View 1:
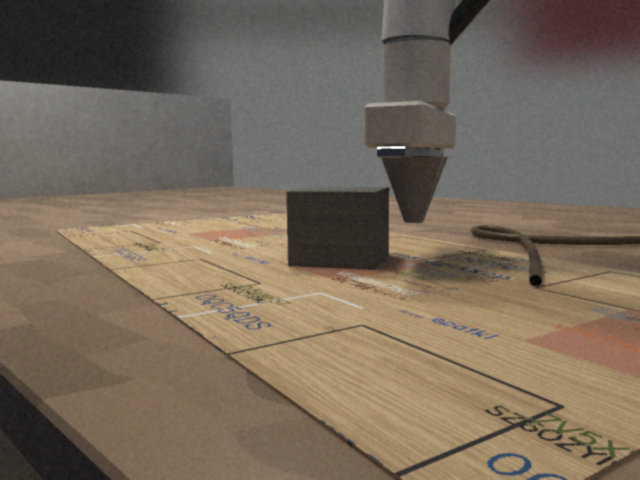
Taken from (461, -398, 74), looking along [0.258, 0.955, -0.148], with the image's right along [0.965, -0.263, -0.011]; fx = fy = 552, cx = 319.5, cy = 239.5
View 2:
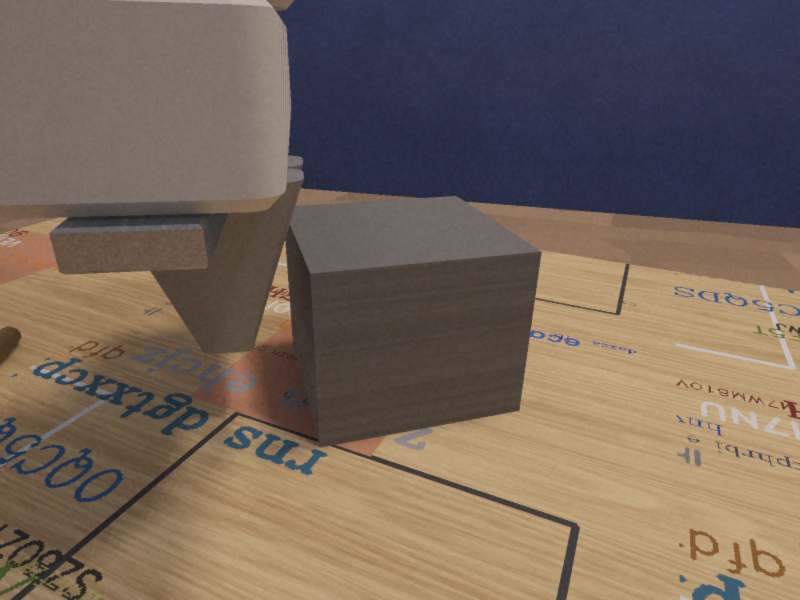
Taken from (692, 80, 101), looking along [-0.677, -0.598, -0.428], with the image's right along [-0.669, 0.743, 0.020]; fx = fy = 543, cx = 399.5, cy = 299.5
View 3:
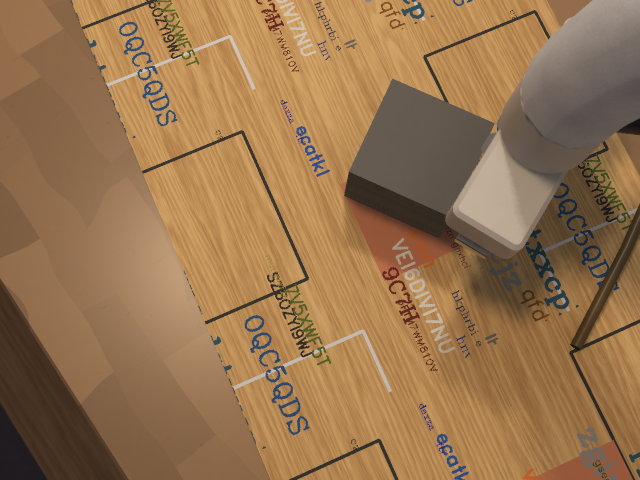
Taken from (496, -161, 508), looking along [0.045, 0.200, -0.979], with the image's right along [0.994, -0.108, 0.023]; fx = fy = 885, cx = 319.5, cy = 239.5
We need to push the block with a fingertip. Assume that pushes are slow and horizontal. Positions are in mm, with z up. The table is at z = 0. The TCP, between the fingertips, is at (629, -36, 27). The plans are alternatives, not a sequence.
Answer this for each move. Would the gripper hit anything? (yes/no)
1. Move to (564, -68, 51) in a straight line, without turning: yes
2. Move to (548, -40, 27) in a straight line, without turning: yes
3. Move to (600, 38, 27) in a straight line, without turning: yes
